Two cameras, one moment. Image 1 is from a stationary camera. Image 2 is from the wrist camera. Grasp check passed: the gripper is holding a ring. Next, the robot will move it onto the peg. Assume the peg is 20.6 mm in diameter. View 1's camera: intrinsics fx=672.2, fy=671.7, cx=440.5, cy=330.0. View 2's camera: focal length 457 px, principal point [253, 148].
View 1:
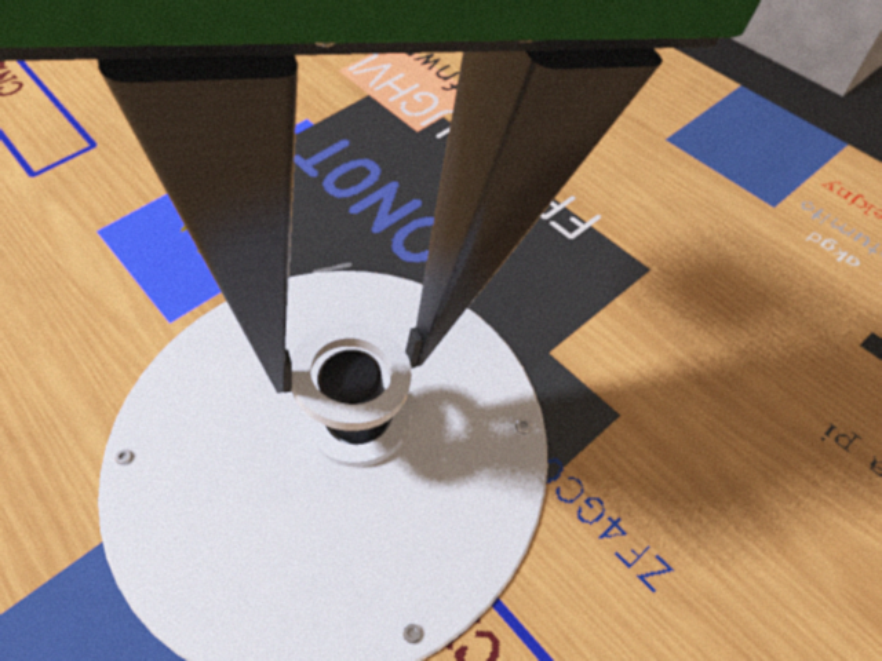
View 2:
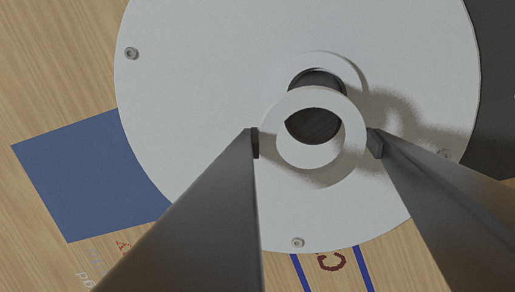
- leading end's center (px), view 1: [350, 378]
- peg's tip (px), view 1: [348, 374]
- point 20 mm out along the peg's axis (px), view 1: [340, 339]
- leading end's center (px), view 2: [310, 137]
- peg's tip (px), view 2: [312, 119]
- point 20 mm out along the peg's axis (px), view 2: [308, 141]
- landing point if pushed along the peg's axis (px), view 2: [311, 131]
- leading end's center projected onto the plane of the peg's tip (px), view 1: [352, 386]
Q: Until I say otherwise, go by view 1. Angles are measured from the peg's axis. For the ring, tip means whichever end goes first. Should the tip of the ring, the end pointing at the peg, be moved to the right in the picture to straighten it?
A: Yes
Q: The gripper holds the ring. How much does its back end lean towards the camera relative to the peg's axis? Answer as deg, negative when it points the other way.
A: -2
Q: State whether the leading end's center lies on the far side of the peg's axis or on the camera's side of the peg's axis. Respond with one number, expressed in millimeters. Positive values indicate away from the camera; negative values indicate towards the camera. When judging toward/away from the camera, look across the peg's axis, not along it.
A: -4.6
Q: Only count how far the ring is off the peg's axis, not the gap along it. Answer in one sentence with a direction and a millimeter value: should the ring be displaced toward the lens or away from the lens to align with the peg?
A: It should be displaced 4.6 mm away from the lens.
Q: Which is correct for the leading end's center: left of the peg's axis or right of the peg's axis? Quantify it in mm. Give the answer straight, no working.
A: 0.2 mm right
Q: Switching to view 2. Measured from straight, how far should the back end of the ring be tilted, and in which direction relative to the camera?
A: 2°, away from the camera
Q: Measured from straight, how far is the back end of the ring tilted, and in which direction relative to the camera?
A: 2°, toward the camera
